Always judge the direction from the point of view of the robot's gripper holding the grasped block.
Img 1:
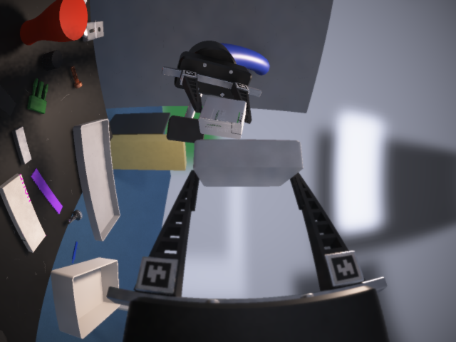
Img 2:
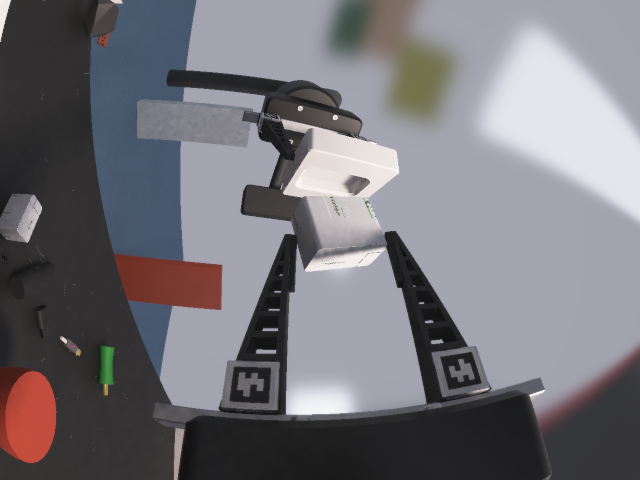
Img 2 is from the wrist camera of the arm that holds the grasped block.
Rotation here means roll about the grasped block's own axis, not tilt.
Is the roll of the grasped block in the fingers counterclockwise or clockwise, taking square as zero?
clockwise
